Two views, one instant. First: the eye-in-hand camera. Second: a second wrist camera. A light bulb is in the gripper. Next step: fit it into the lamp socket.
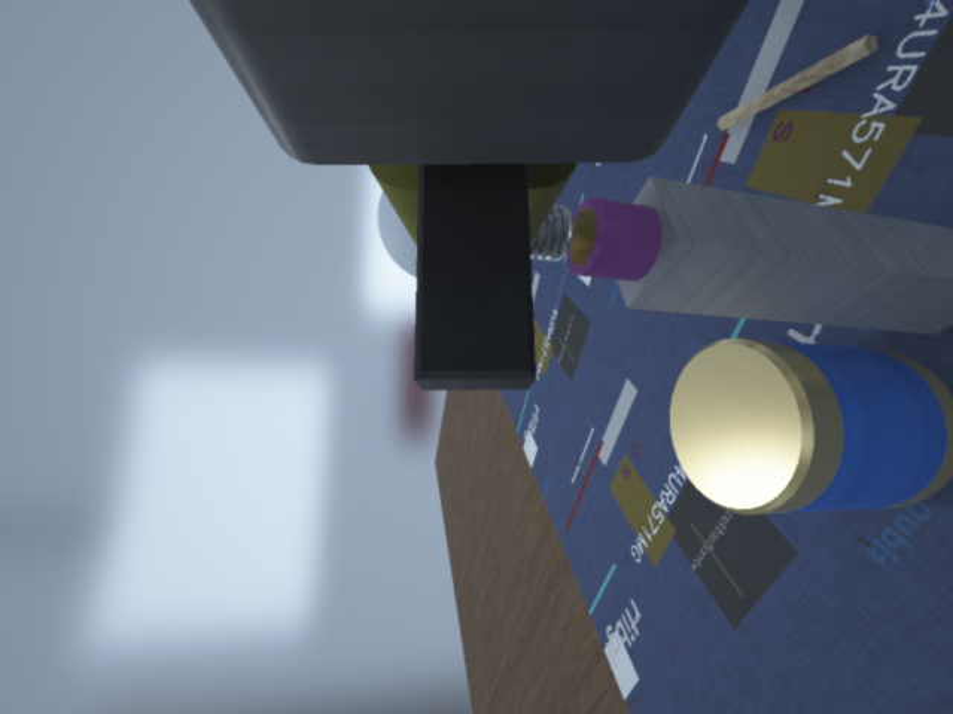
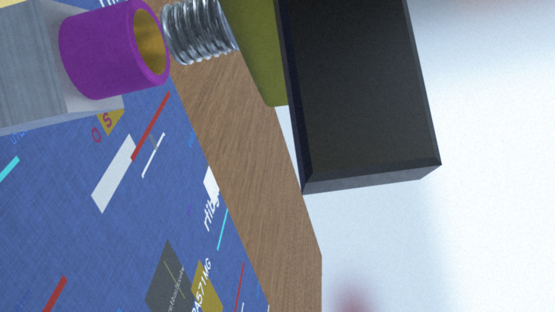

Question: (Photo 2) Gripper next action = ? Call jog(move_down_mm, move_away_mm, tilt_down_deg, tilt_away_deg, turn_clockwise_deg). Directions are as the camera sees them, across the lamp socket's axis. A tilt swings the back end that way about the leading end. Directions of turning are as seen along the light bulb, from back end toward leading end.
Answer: jog(0.0, 0.1, 1, 0, 0)
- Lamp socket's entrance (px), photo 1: (582, 237)
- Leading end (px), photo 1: (561, 234)
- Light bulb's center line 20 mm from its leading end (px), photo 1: (487, 226)
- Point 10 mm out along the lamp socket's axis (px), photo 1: (546, 232)
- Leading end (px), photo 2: (174, 35)
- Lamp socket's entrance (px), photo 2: (150, 42)
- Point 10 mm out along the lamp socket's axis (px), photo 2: (191, 31)
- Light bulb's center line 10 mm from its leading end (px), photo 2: (215, 23)
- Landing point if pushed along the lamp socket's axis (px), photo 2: (150, 41)
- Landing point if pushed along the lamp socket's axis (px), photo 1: (582, 237)
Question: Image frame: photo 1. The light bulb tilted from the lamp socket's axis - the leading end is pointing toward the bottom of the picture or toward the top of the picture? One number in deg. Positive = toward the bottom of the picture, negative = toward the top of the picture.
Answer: -1
